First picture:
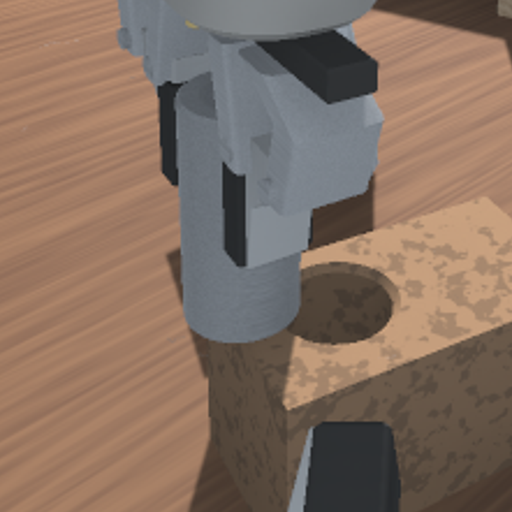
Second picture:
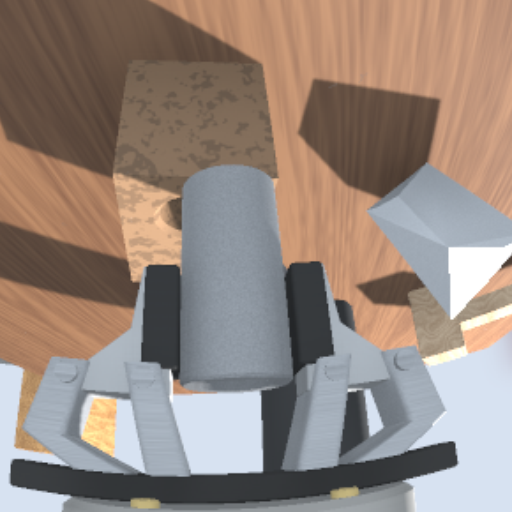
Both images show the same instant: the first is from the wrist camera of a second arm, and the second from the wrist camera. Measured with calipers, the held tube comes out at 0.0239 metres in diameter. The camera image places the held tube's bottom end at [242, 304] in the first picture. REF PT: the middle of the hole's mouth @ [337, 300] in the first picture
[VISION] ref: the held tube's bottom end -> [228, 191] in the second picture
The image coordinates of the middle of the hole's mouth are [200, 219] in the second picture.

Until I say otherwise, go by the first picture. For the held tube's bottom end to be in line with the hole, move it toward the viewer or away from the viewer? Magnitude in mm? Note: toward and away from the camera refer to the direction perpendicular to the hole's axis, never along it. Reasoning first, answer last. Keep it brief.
The first picture: tip at [242, 304], hole at [337, 300]
The second picture: tip at [228, 191], hole at [200, 219]
Let g be the gap along the axis, d the offset away from the first picture's camera, and s the offset to the right in the first picture
s ≈ -19.9 mm
In the first picture it looks -0.6 mm out along the axis: 0.78 g + 0.62 d + 0.03 s = -0.6
In the second picture it looks 7.2 mm across the axis (right is positive): 0.88 d - 0.47 s = 7.2
Solving: g = 1.9 mm, d = -2.4 mm
=> Away, 2.4 mm
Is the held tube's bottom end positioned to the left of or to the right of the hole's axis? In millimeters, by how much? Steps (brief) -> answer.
Tip at [242, 304], hole at [337, 300]
Gap along the axis ≈ 2.1 mm
Pushed straight in, it lands at [242, 312]
Its miss has a component of 94.6 px to the left
Scale that way ≈ 4.76 px/mm
Offset = 94.6 / 4.76 = 19.9 mm
=> Left, 19.9 mm
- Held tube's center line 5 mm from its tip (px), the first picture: [242, 284]
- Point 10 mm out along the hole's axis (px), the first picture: [338, 262]
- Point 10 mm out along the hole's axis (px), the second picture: [201, 249]
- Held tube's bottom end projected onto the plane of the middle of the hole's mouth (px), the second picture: [228, 184]
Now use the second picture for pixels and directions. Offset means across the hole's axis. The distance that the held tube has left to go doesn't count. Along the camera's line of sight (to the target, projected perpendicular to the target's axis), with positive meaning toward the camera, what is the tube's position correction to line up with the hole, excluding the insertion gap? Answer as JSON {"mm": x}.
{"mm": -18.4}
